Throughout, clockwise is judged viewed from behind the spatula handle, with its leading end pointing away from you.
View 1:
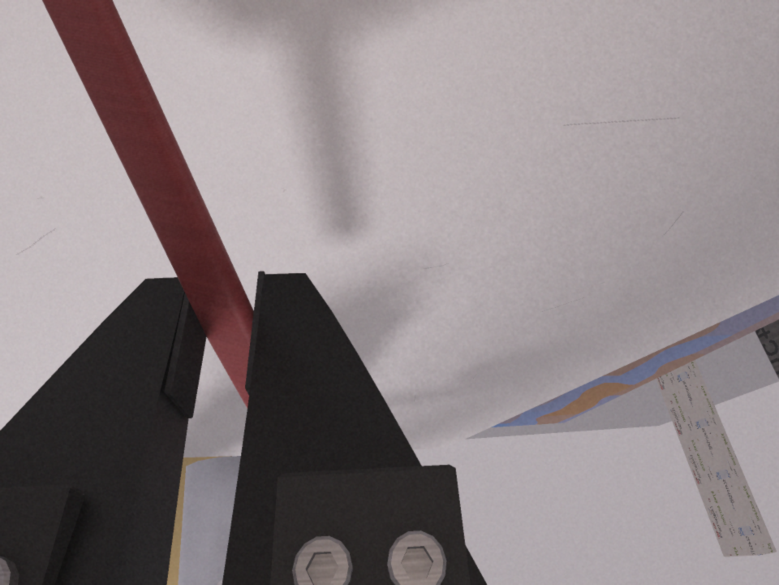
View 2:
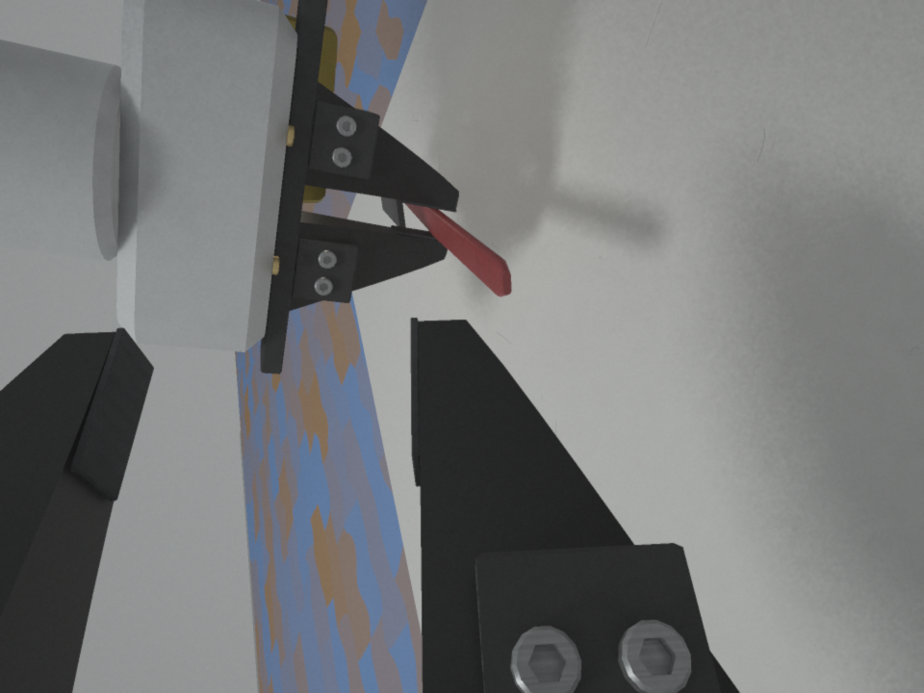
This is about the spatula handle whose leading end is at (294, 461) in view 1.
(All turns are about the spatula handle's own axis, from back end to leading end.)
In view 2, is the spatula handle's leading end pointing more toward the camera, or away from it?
Toward
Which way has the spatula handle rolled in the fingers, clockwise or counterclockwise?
Clockwise
